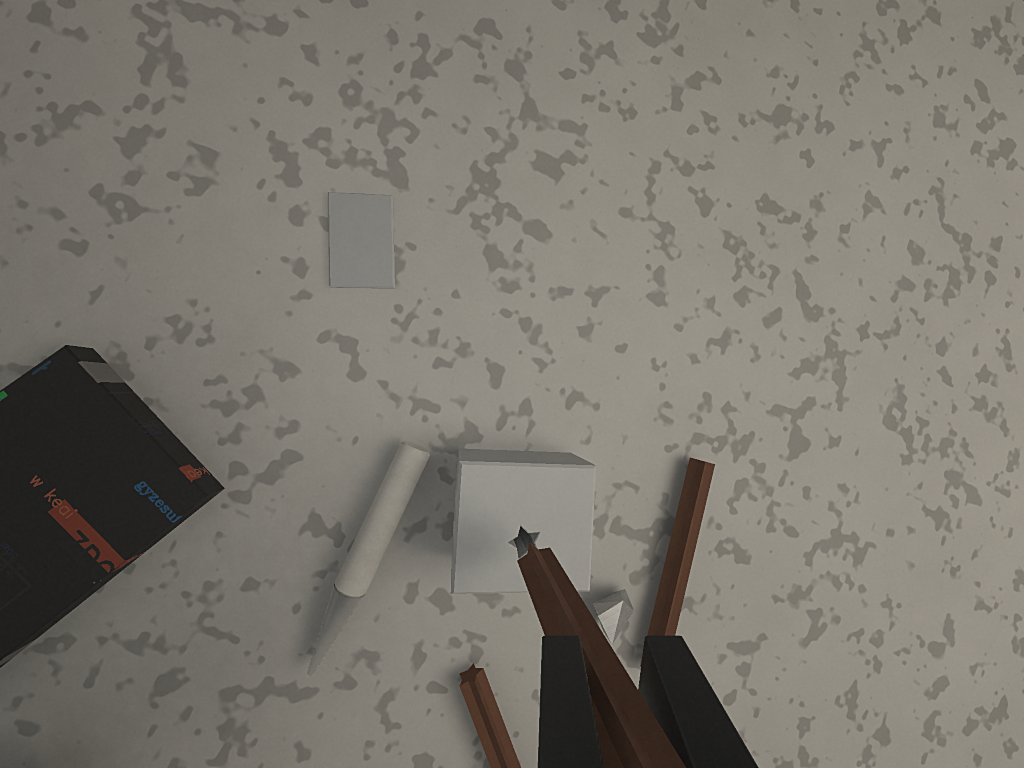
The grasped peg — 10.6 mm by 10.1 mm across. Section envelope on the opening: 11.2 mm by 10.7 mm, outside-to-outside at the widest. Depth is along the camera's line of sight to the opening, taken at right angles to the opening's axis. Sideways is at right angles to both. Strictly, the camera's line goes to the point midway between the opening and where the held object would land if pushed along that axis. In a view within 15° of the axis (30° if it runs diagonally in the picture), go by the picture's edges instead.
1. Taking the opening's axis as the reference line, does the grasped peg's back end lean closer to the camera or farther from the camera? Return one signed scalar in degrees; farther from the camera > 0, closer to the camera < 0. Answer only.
0
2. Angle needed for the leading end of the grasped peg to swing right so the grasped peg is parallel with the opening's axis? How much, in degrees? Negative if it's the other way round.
0
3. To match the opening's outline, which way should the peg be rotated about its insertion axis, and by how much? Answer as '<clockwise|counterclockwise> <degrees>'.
clockwise 4
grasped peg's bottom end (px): x=535, y=559
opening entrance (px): x=524, y=542
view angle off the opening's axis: 24 degrees
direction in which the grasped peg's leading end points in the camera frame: [-0.15, 0.03, 0.99]
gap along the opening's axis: 15.5 mm
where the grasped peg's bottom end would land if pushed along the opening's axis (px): x=525, y=539
